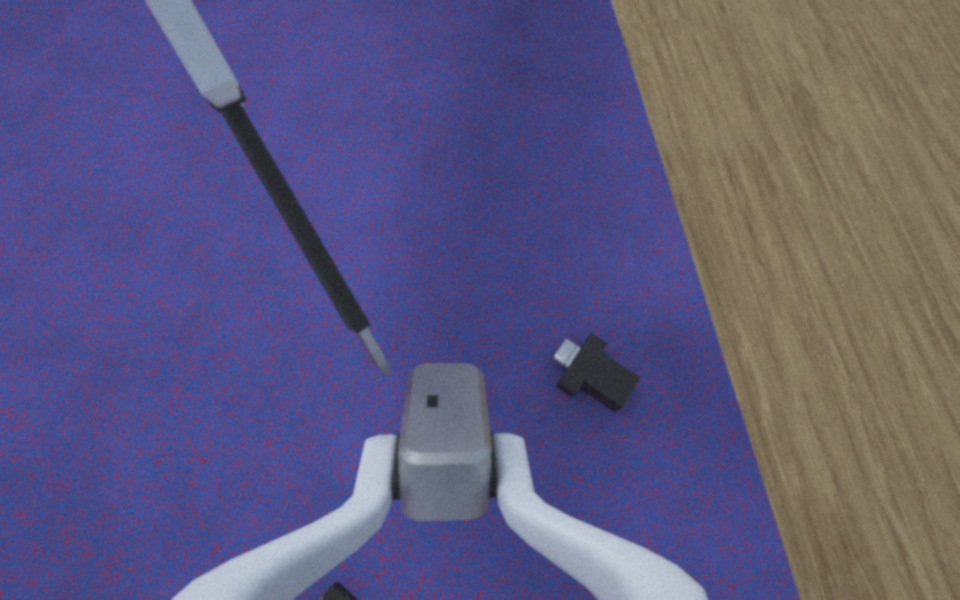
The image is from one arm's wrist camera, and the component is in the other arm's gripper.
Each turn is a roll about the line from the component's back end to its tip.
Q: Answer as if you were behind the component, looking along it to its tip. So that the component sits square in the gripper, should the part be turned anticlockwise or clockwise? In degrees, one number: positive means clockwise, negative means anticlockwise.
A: 13

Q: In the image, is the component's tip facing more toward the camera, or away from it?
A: Away

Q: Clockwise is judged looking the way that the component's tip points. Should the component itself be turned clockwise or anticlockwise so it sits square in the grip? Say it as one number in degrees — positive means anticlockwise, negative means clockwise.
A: -13

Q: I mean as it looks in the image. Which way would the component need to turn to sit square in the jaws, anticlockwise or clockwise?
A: Clockwise
